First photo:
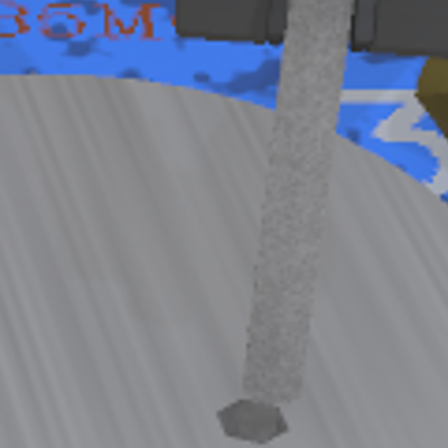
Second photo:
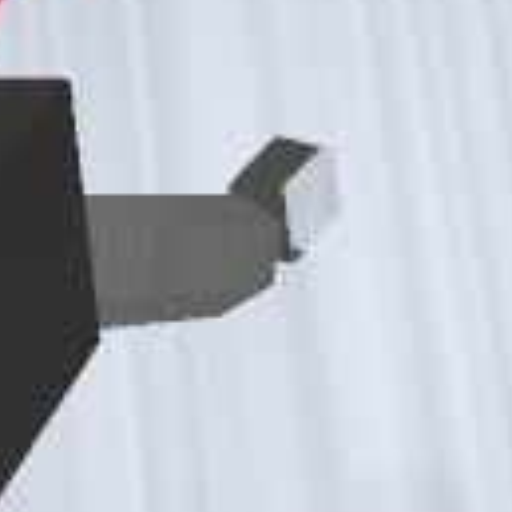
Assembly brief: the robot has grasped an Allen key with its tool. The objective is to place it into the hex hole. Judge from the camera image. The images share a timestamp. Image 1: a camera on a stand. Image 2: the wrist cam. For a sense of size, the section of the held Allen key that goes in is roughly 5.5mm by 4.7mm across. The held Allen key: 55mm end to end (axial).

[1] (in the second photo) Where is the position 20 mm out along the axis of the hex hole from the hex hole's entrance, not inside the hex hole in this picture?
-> [83, 200]
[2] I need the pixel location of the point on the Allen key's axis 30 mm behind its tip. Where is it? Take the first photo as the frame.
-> [309, 89]
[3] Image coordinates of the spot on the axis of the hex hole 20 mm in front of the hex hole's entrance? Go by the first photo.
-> [274, 228]
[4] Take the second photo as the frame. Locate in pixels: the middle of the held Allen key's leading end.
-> [233, 254]
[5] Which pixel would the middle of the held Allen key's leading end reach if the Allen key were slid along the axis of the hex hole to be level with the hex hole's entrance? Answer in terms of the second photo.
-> [250, 253]
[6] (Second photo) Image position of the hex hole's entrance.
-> [284, 199]
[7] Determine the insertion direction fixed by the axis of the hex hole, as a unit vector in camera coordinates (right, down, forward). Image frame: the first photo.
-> [0.05, 0.81, 0.58]
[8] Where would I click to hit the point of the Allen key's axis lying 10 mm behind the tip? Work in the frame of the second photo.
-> [132, 260]
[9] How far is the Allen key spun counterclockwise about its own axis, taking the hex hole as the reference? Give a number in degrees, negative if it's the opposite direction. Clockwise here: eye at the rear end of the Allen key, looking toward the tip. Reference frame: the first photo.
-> -18
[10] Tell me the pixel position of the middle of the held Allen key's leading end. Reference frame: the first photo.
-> [271, 387]
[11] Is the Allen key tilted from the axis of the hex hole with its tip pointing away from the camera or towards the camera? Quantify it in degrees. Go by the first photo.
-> 0°
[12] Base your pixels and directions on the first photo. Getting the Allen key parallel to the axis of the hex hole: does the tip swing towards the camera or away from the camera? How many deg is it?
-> 0°
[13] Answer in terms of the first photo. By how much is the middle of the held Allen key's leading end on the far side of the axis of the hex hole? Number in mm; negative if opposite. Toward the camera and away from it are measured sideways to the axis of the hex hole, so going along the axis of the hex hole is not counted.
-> 3
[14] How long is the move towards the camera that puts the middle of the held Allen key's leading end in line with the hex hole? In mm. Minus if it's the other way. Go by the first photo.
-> 3
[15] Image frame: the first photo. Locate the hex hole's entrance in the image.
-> [252, 421]
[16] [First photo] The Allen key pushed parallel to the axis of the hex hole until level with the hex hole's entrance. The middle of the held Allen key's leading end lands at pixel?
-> [269, 404]
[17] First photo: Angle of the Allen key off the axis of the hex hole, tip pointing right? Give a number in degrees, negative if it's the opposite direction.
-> 0
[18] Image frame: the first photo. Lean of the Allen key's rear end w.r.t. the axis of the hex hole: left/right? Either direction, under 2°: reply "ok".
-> ok
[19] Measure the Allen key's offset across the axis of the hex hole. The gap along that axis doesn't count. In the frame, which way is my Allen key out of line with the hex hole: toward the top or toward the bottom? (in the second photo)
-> bottom
